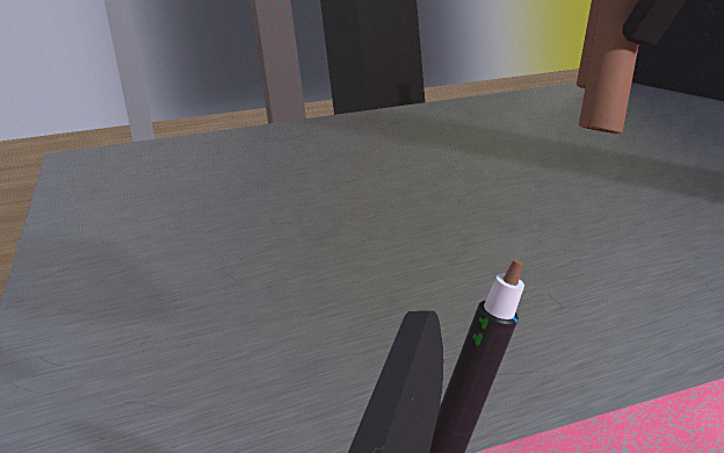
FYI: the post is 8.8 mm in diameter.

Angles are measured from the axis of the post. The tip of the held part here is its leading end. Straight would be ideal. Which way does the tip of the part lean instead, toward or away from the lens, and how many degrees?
Toward the lens, 14.1°

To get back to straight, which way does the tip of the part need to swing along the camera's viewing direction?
Away from the camera

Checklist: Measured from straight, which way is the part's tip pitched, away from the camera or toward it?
The tip is pitched 14.1° toward the camera.

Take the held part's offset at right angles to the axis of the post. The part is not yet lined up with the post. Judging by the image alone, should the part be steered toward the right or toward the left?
Toward the left

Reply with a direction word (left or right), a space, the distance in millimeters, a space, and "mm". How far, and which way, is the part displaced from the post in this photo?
right 7.2 mm

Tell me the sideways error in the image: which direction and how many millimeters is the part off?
Right, 7.2 mm

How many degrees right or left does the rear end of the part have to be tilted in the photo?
11.3° right.

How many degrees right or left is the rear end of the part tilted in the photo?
11.3° left.

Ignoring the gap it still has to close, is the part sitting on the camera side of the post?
No

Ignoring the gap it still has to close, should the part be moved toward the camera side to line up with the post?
Yes

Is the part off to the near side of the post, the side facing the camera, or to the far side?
far
